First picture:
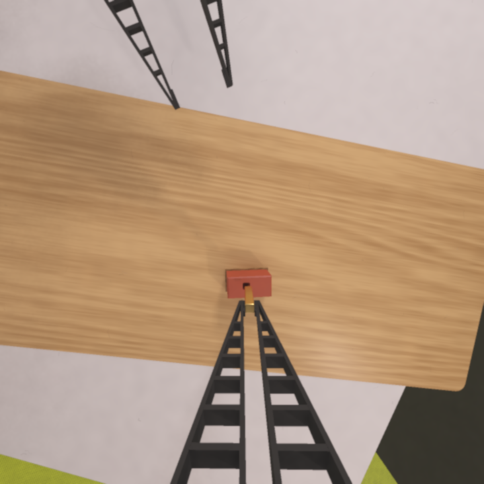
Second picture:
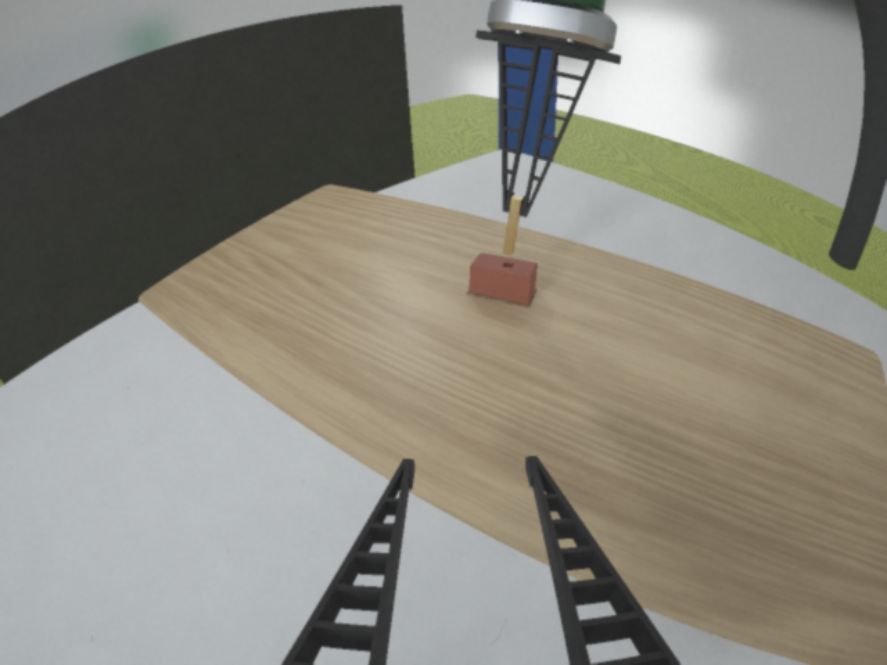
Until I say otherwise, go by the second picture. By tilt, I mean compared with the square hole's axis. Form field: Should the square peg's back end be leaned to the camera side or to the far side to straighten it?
The back end should be leaned 4° to the far side.
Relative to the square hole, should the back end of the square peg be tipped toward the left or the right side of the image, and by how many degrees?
Toward the left side, 5 degrees
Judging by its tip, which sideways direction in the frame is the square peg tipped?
Left
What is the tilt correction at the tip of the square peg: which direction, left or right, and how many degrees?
Right, 5°
